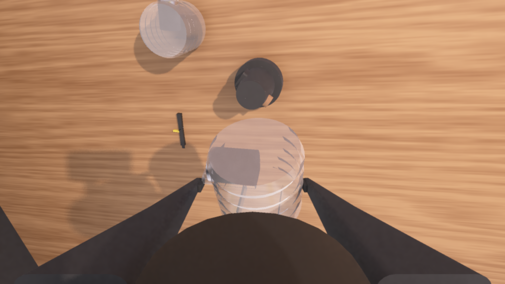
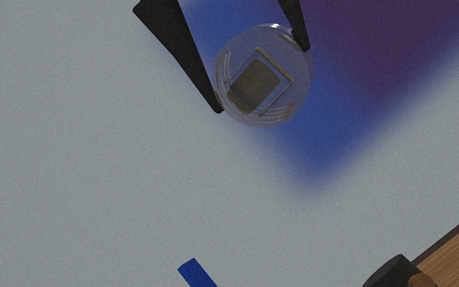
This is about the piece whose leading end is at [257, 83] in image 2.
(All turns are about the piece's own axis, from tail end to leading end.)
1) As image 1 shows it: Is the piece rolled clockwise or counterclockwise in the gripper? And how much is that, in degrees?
11° clockwise

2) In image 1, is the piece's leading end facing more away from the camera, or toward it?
Away

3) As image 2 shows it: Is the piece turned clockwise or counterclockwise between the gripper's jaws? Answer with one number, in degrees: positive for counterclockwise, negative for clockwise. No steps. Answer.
11

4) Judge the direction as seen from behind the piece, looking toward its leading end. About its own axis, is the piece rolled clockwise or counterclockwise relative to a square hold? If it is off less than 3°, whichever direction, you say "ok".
Clockwise
